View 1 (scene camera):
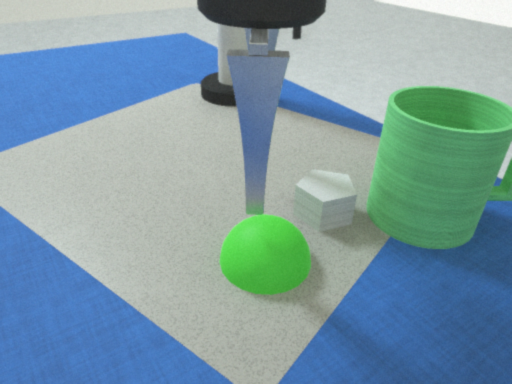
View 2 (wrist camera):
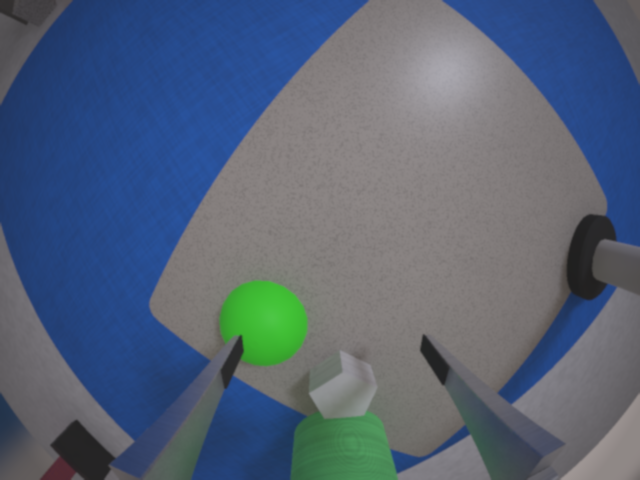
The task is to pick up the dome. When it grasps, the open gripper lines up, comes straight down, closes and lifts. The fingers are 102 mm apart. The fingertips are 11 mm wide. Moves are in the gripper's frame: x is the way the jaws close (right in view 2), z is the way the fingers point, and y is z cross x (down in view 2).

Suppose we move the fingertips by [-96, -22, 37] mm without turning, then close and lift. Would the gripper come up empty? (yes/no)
yes
